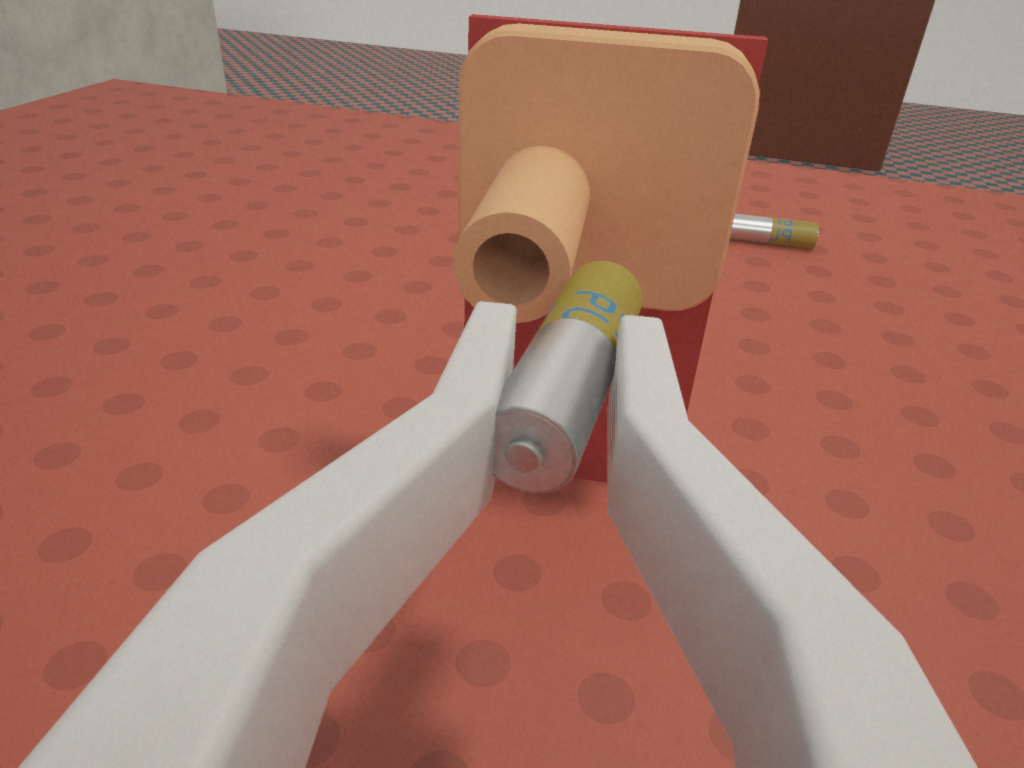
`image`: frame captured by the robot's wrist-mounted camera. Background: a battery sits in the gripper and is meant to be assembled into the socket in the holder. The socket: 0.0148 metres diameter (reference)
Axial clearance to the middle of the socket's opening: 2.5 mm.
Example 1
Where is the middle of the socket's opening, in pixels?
(510, 270)
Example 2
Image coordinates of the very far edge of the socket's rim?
(502, 303)
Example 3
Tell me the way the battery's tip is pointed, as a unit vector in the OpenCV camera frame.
[0.31, -0.51, 0.80]
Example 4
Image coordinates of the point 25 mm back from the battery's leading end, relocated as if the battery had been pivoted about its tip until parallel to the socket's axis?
(593, 365)
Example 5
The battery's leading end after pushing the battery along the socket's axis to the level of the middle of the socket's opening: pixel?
(605, 290)
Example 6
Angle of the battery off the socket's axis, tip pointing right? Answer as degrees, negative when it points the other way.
8
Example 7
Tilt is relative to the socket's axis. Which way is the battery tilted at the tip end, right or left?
Right
